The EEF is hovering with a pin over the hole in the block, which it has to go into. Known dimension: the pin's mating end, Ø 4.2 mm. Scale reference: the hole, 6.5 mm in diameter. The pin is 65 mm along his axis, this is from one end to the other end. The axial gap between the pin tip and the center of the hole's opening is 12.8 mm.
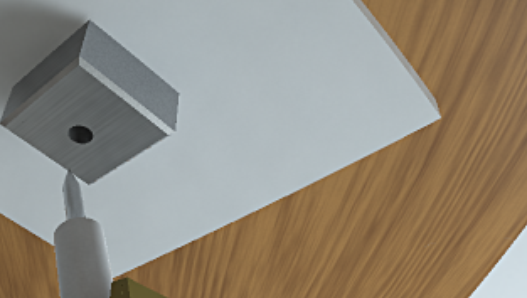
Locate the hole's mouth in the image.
(80, 134)
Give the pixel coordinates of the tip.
(68, 170)
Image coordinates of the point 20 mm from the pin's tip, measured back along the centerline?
(77, 229)
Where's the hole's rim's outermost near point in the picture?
(82, 126)
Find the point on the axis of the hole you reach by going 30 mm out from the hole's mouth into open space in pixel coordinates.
(57, 230)
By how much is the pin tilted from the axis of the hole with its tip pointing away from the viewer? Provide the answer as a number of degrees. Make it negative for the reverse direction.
12
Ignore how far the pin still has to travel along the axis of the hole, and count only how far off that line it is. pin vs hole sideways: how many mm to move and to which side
0.7 mm, right
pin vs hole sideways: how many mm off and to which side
0.7 mm, left
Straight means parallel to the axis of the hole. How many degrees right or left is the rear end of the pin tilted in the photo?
14° right.
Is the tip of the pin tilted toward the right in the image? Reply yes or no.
no
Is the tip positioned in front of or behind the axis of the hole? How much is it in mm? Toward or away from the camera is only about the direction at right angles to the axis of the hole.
in front, 0.6 mm
